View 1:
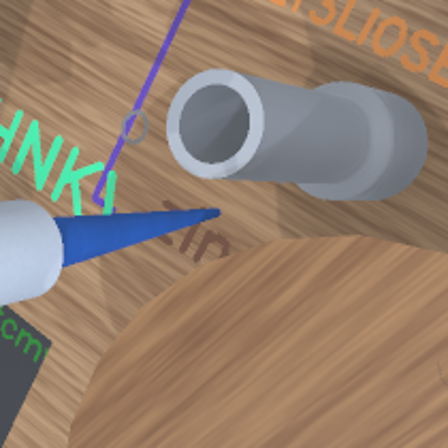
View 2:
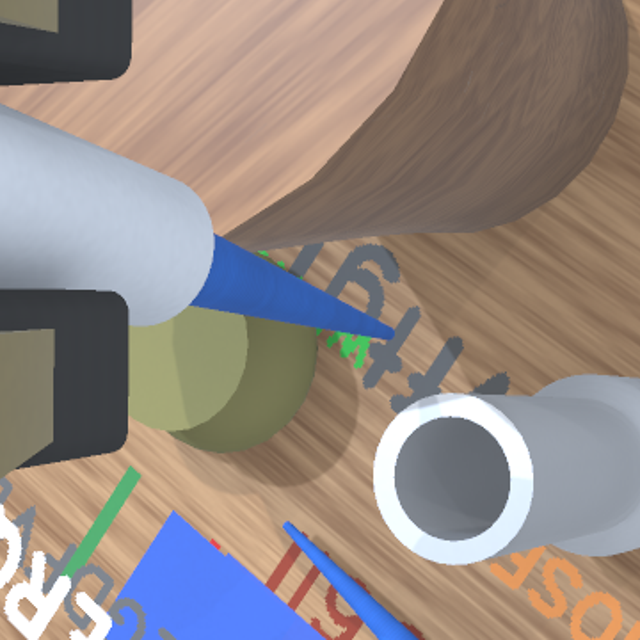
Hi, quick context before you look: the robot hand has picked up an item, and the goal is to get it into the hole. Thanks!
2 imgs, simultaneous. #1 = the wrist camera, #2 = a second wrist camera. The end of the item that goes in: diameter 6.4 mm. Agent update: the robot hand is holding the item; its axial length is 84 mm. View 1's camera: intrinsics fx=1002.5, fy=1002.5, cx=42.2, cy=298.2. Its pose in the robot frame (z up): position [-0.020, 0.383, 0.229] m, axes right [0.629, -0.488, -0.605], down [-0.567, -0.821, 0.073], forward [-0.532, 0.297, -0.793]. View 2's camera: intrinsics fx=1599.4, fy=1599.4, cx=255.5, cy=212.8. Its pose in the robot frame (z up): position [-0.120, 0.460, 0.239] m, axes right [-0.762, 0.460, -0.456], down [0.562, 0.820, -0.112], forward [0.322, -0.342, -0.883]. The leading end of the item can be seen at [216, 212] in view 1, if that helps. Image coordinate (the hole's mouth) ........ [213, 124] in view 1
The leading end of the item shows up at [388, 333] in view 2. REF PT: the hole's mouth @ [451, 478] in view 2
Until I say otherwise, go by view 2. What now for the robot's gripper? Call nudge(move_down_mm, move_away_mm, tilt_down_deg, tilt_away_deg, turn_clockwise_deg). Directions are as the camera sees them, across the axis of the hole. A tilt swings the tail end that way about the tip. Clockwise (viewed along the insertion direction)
nudge(13.7, -3.4, 5, 0, 0)
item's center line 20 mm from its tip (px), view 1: [144, 226]
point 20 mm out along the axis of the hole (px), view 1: [144, 114]
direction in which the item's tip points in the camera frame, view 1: [0.60, -0.16, 0.78]
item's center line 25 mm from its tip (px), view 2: [272, 293]
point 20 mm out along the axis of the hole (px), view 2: [370, 486]
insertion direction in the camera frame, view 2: [0.46, 0.11, 0.88]
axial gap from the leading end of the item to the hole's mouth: 7.8 mm
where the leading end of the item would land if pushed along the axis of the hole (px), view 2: [418, 337]
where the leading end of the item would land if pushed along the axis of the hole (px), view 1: [241, 212]
